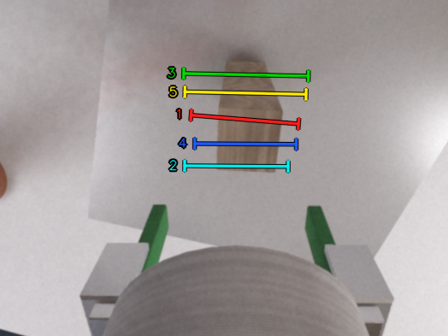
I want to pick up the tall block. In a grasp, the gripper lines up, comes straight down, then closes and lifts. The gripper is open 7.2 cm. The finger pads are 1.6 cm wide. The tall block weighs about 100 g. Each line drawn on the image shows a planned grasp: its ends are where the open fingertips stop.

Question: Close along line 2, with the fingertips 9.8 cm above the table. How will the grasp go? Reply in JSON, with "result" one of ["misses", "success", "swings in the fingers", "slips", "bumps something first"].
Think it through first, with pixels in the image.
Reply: Open fingertips: [184, 165] and [288, 166]
Way in: clear.
Between the pads: nothing. They close 0.5 cm to the side of it.
Answer: {"result": "misses"}
